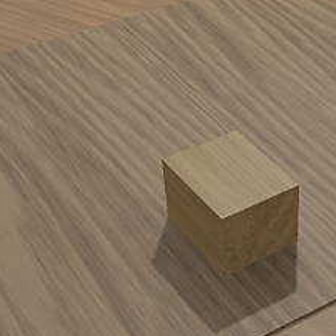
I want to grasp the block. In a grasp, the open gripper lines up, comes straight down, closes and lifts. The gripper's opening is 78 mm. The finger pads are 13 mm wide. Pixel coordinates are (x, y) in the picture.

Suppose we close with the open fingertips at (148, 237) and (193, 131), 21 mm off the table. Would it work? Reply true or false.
false
